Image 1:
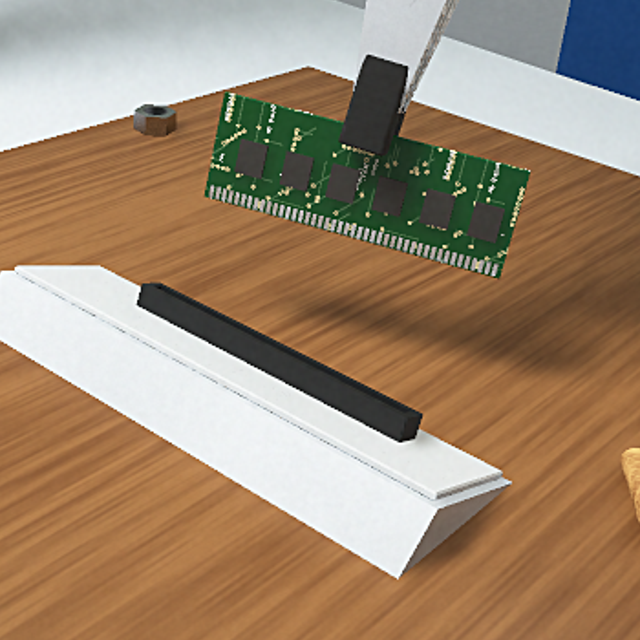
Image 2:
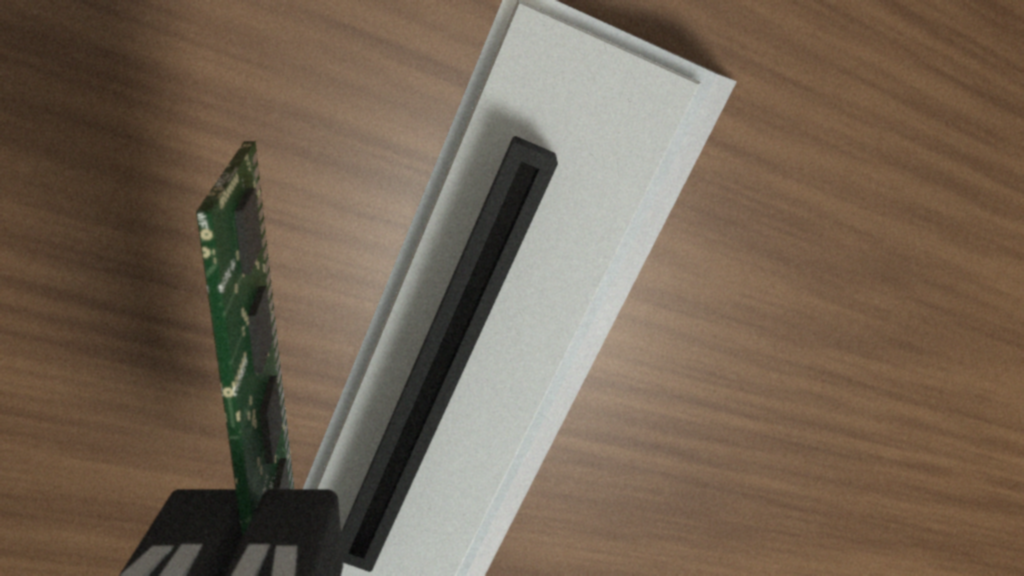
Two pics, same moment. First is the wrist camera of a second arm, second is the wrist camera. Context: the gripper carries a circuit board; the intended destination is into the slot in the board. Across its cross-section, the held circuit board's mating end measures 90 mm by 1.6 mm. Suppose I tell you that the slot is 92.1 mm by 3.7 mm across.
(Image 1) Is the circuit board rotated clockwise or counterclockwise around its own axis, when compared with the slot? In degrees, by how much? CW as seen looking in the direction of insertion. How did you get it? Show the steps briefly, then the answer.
Across its leading end, its midline runs from (211, 198) to (492, 276)
Matched to the slot, that would run from (239, 190) to (473, 288)
So it's rolled about 23° counterclockwise
Answer: Counterclockwise, 23 deg

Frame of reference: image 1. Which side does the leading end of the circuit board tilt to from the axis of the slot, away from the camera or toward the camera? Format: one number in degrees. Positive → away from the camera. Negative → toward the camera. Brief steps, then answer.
If it were straight, the circuit board would be seen about 81° from end-on
It's seen about 75° from end-on
Its back end leans 81 - 75 = 6° toward the camera, so its leading end points away from the camera
Answer: +6

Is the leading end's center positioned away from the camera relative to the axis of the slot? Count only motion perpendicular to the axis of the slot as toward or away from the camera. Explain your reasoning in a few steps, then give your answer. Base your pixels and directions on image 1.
Image 1: leading end at (348, 236), slot at (272, 344)
Image 2: leading end at (281, 418), slot at (435, 377)
Let g be the gap along the axis, d the offset away from image 1's camera, and s the offset to the right in image 1
s ≈ 11.5 mm
In image 1 it looks 36.6 mm out along the axis: 0.96 g + 0.27 d = 36.6
In image 2 it looks -22.9 mm across the axis (right is positive): -0.94 d - 0.33 s = -22.9
Solving: g = 32.4 mm, d = 20.3 mm
Answer: Yes

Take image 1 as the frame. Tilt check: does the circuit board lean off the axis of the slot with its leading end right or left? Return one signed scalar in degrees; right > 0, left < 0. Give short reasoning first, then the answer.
Leading end at (348, 236)
20 mm back along its center line: (364, 170)
If it were straight, that would be at (369, 170)
The difference has a component of 4.6 px left
At about 3.49 px/mm, that's 4.6 / 3.49 = 1.3 mm
Its back end leans asin(1.3 / 20) = 4° that way, so its leading end points right
Answer: +4
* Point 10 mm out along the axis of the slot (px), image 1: (283, 311)
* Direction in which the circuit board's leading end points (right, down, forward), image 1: [-0.20, 0.92, 0.32]
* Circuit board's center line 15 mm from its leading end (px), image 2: (268, 473)
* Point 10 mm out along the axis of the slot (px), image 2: (431, 400)
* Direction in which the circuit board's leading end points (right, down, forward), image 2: [-0.11, -0.39, 0.91]
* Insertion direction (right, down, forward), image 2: [0.00, -0.35, 0.94]
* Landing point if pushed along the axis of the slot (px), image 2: (322, 337)
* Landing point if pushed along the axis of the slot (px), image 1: (316, 338)
